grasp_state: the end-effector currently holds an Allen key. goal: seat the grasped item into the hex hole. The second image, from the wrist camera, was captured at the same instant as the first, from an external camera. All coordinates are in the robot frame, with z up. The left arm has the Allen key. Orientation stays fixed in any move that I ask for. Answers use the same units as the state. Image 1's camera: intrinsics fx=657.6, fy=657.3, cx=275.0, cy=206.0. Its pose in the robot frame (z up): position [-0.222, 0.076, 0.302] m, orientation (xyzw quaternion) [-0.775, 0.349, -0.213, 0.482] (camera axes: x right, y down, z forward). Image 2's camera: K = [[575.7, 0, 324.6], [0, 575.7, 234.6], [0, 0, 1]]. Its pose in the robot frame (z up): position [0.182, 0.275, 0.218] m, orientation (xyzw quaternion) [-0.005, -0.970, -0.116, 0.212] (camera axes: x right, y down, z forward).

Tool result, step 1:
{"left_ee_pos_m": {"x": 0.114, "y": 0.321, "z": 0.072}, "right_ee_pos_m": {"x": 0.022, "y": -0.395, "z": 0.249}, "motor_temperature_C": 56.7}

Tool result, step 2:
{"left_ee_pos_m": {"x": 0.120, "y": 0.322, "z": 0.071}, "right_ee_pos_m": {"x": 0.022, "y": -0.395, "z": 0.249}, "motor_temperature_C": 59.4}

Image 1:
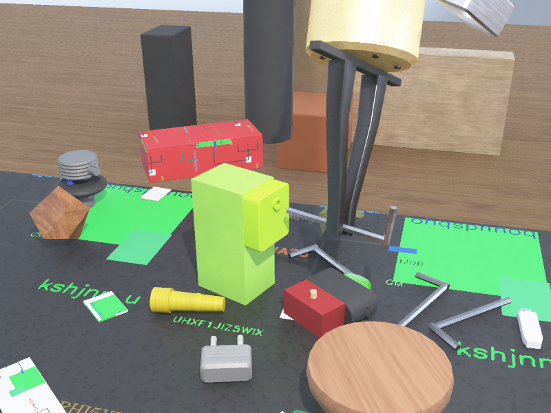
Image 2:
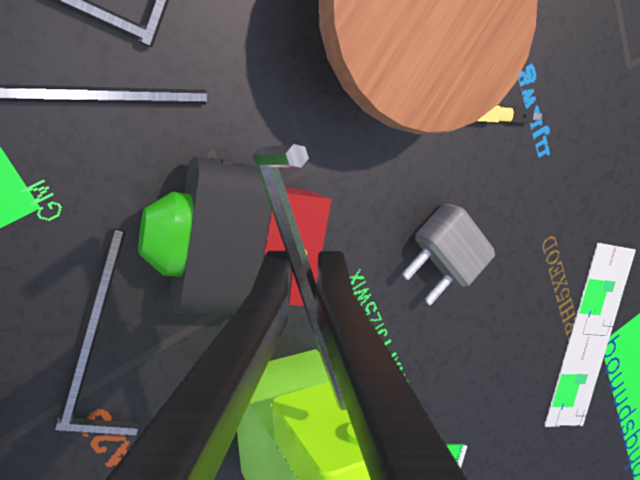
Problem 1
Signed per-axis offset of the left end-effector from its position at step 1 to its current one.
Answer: {"x": 0.006, "y": 0.001, "z": -0.001}
